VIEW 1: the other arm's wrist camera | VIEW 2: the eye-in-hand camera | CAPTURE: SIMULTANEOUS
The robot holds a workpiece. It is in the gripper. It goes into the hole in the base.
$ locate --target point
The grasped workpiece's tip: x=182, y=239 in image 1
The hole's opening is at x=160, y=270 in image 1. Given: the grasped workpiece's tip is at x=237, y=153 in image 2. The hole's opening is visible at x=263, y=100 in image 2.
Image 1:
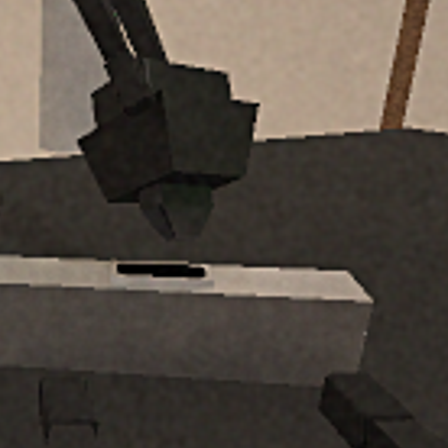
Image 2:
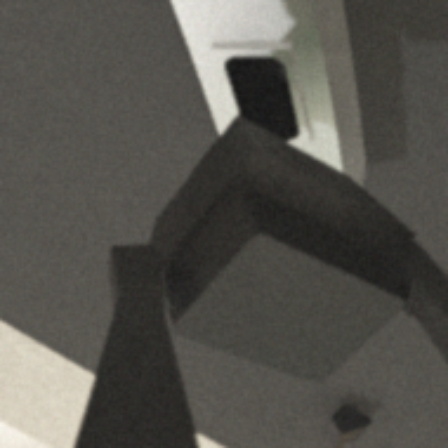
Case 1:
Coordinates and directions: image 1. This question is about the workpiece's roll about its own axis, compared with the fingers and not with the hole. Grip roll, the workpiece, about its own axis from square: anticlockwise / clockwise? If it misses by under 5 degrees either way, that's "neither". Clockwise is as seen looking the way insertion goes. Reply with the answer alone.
clockwise

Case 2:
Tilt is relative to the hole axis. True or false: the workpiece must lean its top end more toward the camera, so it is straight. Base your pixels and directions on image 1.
True

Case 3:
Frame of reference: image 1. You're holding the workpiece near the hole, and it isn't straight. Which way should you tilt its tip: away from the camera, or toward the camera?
away

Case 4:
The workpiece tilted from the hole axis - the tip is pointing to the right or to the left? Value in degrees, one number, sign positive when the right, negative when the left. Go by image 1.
13.6

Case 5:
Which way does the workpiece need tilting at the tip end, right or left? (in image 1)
Left

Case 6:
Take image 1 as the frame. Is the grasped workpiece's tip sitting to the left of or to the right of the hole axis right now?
right

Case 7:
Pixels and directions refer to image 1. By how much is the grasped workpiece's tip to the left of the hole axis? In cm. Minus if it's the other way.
-0.6

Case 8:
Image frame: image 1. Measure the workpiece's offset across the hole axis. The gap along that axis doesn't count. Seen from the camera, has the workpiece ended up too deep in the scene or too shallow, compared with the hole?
Too shallow

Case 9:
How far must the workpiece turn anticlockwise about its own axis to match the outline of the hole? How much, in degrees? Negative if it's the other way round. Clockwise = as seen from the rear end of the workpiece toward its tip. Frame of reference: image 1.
-42.2
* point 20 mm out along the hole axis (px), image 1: x=166, y=212
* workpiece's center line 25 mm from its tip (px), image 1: x=171, y=165
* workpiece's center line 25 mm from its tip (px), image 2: x=261, y=221
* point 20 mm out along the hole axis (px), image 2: x=246, y=165
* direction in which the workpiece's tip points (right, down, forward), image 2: [-0.01, -0.65, 0.76]
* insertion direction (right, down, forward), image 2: [0.35, -0.83, 0.44]
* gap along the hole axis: 1.2 cm
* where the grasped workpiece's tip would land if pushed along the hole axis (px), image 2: x=248, y=115
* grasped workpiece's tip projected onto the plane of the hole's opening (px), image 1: x=178, y=275

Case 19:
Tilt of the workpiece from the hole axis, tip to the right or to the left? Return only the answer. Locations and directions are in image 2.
left

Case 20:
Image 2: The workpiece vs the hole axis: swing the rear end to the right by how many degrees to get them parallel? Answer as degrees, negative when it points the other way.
-20.5
